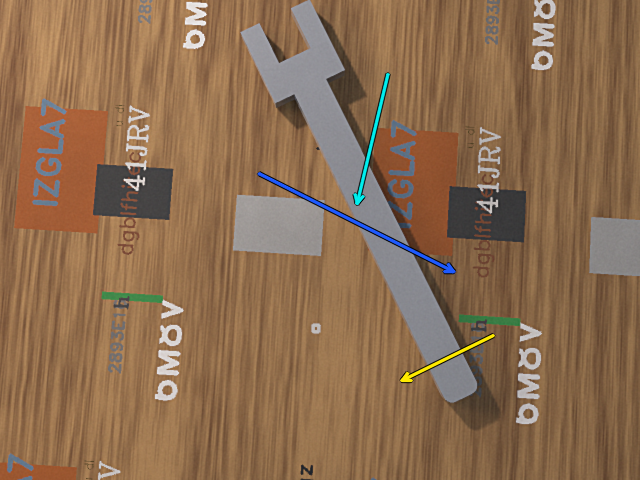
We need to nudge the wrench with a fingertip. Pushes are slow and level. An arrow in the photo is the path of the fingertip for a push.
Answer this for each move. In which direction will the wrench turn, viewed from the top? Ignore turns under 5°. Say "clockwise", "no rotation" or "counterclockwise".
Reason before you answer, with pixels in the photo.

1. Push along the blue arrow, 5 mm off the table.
Center of mass: (358, 186)
Path: (259, 173) to (453, 271)
Looking along the push, its line passes 15 mm right of the center of mass.
Pushing on the right turns it counterclockwise.
Answer: counterclockwise
